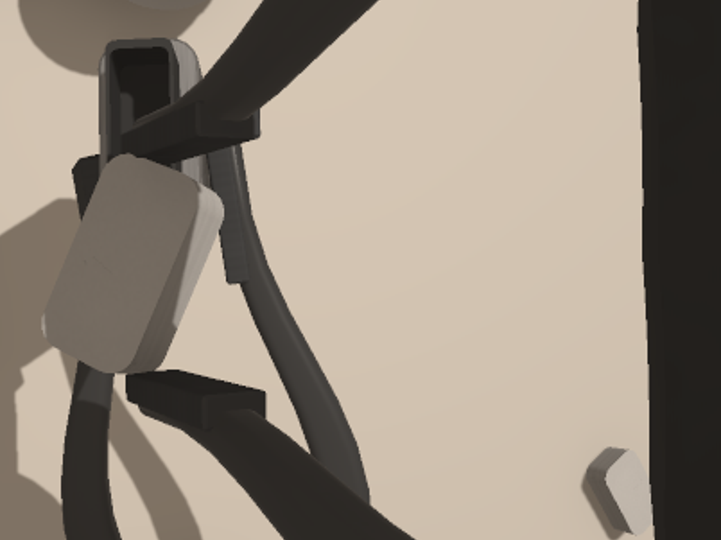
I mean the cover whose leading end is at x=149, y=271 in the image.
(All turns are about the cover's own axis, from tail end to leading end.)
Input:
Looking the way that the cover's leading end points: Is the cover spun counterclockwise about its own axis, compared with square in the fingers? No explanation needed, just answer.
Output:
No
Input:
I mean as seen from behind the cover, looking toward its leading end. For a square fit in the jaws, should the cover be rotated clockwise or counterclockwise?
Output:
Counterclockwise
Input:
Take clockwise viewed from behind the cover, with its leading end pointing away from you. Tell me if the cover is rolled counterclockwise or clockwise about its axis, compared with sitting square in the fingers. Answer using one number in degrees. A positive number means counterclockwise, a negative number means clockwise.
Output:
-23
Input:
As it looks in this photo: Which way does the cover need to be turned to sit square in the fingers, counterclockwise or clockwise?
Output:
Counterclockwise
